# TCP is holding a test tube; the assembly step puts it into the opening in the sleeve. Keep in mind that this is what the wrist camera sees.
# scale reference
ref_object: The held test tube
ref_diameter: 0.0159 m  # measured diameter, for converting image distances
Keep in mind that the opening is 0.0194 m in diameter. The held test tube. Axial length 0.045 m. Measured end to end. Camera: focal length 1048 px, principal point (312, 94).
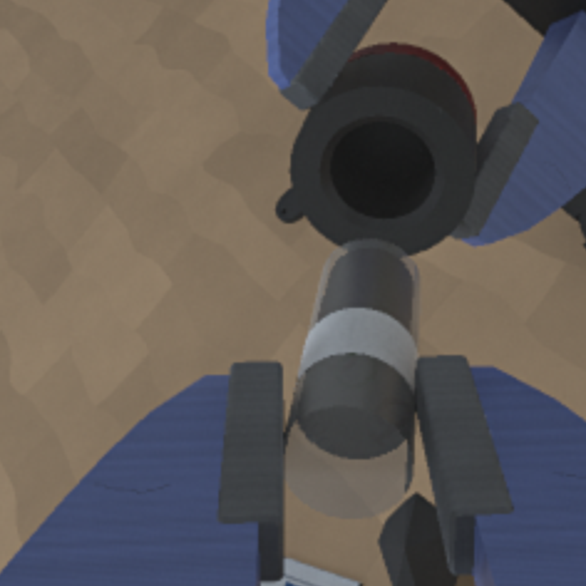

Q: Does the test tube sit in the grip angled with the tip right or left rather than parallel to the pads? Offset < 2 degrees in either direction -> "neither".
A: right
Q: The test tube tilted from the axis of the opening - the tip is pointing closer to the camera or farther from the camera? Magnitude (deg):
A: farther, 1 degree
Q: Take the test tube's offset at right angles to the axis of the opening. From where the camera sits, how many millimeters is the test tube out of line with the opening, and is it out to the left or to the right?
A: 2.2 mm, to the right
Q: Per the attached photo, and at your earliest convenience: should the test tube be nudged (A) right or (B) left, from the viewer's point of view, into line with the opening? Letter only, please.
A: B
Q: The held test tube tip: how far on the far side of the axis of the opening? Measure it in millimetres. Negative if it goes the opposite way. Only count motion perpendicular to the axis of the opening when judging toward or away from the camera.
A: 5.9
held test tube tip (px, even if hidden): (371, 280)
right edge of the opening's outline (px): (433, 186)
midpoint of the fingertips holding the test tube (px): (349, 384)
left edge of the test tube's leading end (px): (327, 271)
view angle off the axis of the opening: 24 degrees
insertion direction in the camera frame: [0.15, -0.32, 0.94]
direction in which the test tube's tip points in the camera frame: [0.12, -0.31, 0.94]
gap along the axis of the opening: 28.2 mm
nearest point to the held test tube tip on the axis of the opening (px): (364, 245)
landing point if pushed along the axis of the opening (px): (386, 206)
